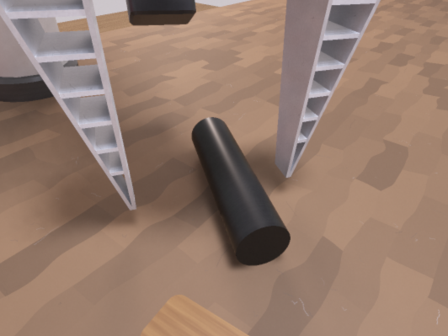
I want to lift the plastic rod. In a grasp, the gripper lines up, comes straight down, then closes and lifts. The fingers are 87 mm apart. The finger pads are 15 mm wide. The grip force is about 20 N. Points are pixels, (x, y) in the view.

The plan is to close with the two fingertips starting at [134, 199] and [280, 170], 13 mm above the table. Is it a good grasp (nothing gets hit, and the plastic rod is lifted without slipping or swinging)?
Yes.
